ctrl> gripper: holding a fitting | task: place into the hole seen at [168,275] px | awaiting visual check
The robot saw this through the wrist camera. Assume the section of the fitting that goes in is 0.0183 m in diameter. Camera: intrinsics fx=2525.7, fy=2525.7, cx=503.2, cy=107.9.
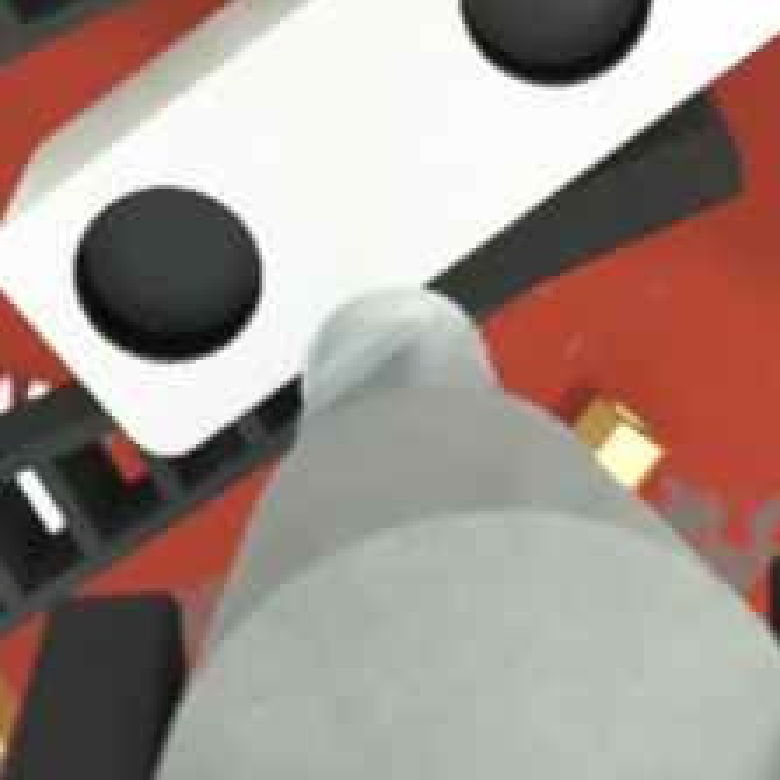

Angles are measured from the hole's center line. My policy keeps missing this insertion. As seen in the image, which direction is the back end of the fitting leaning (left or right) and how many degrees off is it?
Right, 4 degrees
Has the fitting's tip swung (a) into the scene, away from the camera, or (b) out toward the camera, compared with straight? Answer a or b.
a
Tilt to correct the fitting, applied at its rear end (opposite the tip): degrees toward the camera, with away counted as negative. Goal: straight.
-3°
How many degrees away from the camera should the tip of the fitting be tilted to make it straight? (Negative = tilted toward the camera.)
-3°
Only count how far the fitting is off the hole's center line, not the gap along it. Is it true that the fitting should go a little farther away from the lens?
Yes
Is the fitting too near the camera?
Yes
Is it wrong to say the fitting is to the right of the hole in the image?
No
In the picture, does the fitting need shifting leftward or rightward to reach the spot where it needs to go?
It needs shifting leftward.
